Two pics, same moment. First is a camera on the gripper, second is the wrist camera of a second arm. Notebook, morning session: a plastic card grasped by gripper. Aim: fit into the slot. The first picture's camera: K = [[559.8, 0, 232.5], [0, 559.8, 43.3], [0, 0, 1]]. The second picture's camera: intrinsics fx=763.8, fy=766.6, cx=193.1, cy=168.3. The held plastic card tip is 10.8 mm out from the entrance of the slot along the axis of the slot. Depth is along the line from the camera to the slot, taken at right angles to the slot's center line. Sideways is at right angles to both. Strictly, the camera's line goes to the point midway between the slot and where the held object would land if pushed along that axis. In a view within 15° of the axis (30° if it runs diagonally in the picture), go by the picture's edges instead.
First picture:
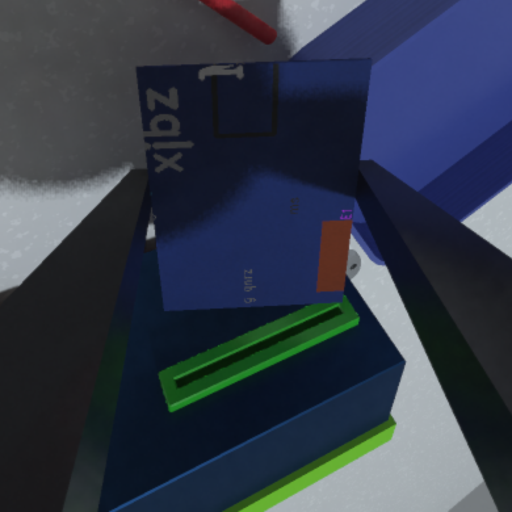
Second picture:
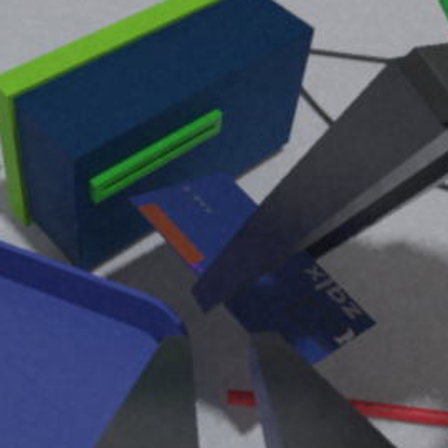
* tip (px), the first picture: [253, 305]
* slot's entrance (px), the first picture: [262, 343]
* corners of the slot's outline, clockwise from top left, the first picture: [174, 378], [338, 305], [342, 312], [177, 387]
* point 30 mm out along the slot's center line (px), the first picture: [265, 285]
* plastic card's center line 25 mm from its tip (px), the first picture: [253, 248]
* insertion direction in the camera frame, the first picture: [0.01, 0.83, 0.55]
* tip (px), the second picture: [179, 184]
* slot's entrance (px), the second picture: [161, 156]
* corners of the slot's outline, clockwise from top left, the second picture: [104, 187], [214, 124], [214, 128], [104, 192]
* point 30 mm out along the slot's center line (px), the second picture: [213, 203]
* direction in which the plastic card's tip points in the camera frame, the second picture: [-0.63, -0.64, 0.43]
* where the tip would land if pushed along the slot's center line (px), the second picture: [161, 167]
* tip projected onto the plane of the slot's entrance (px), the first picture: [253, 325]
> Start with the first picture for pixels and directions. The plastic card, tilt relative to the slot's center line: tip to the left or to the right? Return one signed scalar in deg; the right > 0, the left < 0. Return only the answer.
+1
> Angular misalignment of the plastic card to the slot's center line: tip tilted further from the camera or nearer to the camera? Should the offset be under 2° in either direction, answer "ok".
nearer
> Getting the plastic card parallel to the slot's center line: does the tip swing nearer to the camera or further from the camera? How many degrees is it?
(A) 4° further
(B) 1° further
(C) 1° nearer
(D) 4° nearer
A
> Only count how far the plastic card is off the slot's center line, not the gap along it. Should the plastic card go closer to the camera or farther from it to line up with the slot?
Closer
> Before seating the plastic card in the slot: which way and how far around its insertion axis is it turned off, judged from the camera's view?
clockwise 21°
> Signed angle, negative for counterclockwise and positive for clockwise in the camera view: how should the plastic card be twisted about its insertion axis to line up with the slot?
-21°
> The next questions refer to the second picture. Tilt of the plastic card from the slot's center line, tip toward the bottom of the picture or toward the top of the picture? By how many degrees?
3° up
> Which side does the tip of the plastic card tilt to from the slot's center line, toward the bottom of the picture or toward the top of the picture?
up
